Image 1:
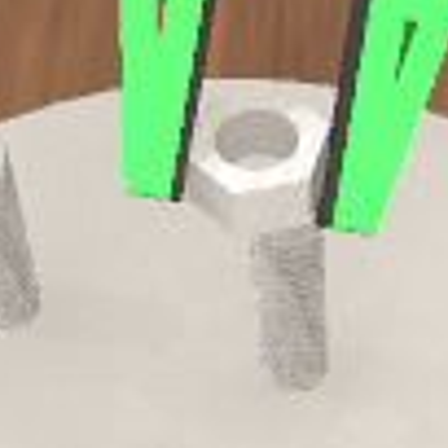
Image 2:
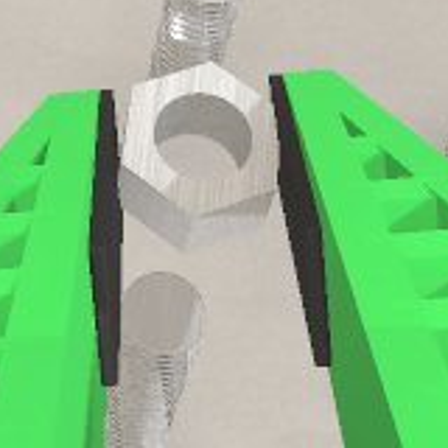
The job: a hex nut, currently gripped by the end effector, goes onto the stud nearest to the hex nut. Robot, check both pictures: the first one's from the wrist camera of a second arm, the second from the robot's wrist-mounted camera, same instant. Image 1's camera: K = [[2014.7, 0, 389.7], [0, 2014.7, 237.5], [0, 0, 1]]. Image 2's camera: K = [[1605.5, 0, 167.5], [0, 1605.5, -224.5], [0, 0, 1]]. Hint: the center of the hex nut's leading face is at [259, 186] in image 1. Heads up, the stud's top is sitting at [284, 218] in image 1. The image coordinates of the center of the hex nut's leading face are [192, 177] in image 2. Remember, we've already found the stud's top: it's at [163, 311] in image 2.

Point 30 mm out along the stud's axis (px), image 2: [216, 137]
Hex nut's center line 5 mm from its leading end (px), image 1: [257, 151]

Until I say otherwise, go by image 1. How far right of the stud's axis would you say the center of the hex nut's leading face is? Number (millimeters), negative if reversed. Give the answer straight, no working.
-2.3

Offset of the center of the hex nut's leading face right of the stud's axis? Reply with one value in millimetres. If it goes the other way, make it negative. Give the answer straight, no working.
-2.3
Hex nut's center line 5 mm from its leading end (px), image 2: [200, 147]
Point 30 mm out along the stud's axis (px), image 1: [269, 11]

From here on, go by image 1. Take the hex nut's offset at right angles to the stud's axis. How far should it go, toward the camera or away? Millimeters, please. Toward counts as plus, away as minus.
-6.2 mm
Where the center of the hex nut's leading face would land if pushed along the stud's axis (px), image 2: [173, 243]
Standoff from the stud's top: 12.2 mm
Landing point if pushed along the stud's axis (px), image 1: [266, 264]
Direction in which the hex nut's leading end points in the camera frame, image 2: [-0.12, 0.68, 0.73]

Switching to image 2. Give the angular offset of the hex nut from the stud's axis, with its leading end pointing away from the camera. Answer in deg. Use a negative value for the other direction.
0

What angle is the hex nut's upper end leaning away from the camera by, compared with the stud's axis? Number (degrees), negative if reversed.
0
